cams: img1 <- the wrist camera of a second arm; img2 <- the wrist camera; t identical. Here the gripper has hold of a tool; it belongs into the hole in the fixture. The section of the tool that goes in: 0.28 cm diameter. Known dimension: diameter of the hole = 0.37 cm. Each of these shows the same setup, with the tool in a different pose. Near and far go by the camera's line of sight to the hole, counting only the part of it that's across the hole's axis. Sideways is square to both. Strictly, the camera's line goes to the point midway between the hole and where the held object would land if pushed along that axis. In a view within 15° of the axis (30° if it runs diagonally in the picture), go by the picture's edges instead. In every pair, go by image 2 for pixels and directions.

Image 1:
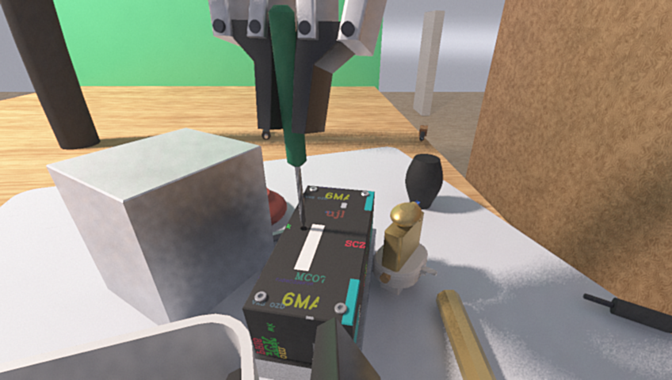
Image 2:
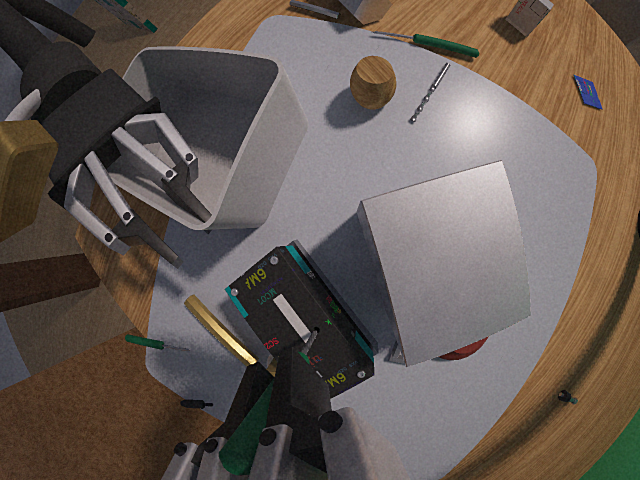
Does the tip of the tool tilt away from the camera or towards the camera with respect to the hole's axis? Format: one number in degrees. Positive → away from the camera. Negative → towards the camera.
0
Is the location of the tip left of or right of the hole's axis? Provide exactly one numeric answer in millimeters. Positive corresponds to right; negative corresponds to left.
0.1
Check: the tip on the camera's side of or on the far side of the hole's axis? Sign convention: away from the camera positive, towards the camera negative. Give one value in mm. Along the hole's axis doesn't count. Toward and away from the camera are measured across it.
-0.2
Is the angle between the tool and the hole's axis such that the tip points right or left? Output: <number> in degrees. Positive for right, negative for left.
0
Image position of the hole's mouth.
x=316, y=330
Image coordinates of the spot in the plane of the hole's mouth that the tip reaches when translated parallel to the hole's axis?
x=316, y=330

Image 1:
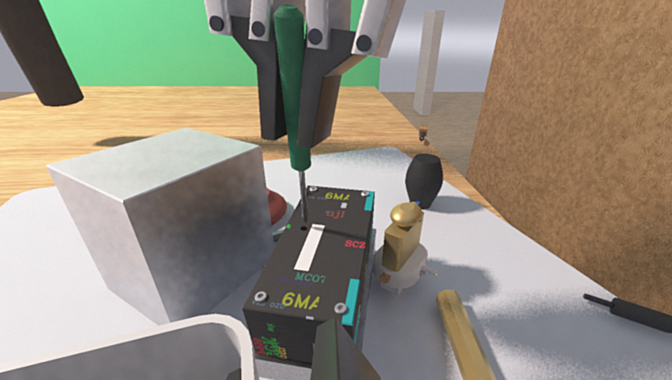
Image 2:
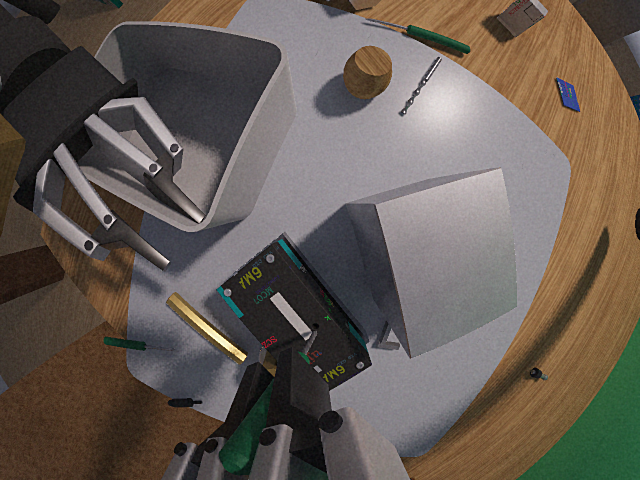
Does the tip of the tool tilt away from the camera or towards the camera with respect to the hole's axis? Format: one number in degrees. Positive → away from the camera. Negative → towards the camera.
4
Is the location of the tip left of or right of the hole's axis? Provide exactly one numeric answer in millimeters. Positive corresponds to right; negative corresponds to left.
0.6
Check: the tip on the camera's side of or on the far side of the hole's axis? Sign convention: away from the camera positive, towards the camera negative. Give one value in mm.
1.5
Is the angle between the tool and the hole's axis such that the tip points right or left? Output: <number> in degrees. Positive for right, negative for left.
9
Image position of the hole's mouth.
x=315, y=326
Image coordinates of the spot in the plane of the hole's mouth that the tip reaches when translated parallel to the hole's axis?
x=316, y=329

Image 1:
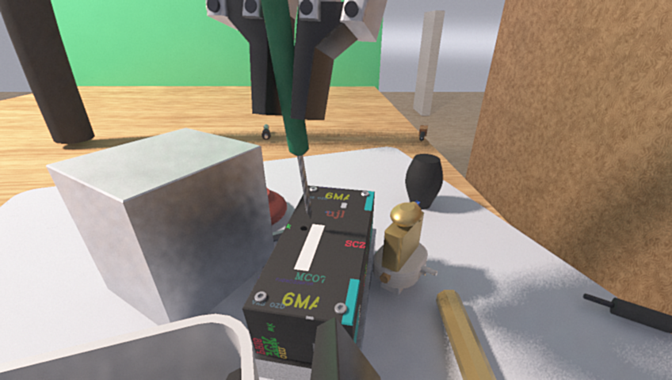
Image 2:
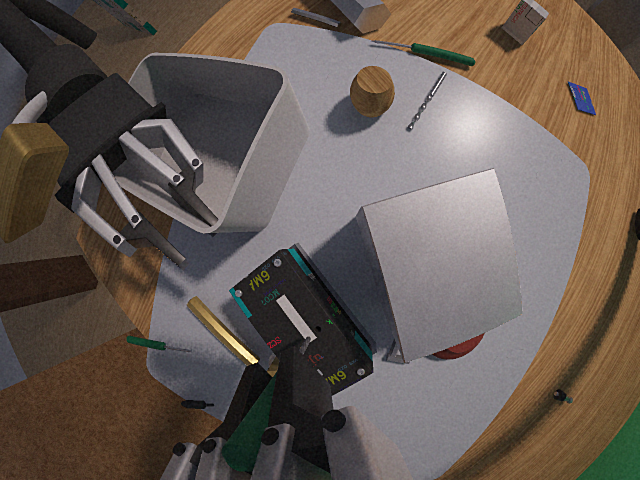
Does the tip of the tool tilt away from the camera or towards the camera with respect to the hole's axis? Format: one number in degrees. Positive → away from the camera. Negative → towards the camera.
4
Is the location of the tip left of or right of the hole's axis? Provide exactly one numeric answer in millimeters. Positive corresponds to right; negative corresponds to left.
-2.0
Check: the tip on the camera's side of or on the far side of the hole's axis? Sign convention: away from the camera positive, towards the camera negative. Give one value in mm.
3.3
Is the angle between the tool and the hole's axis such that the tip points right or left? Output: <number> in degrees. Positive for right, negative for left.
-1
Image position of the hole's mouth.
x=317, y=329
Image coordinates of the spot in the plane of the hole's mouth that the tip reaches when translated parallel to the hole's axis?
x=312, y=332
